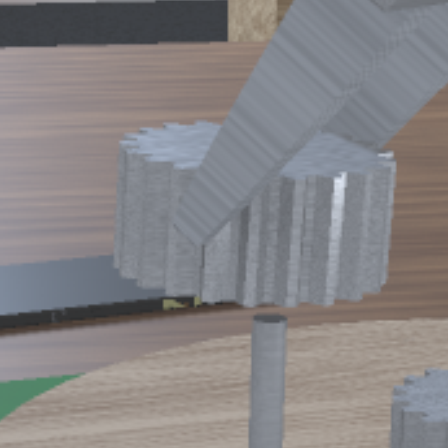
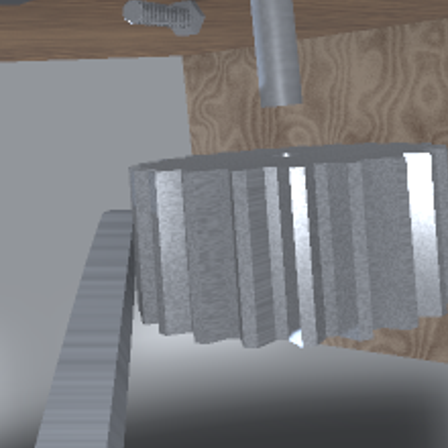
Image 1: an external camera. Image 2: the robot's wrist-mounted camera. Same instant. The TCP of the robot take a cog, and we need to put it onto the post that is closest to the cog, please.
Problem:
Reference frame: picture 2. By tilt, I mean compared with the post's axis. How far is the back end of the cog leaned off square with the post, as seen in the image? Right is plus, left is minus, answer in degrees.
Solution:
-2°

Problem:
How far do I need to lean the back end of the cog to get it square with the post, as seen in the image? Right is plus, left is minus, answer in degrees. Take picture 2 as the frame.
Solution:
2°

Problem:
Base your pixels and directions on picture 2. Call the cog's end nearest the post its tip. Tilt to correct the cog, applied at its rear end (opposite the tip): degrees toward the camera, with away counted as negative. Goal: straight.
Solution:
-2°

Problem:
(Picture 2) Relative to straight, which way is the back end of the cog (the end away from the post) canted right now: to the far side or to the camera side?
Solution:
Camera side

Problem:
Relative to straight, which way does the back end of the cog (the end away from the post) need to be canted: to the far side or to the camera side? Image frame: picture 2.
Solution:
Far side

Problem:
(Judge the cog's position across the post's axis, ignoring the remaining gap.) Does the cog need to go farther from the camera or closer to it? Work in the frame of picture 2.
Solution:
Closer to the camera, by 4.2 mm.

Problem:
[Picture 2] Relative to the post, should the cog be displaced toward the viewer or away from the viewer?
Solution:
Toward the viewer
